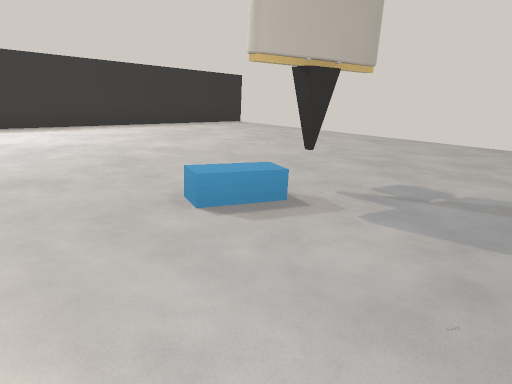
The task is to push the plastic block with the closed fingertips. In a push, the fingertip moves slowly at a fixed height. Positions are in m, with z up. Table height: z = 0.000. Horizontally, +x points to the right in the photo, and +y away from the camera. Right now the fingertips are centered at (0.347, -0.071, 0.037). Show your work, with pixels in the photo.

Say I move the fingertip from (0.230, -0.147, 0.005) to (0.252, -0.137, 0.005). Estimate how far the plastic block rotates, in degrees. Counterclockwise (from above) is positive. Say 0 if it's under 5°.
Center of mass: (236, 182)
Path: (167, 197) to (197, 195)
The line of the push goes through the center of mass.
That leaves almost no lever to turn it.
Answer: 0
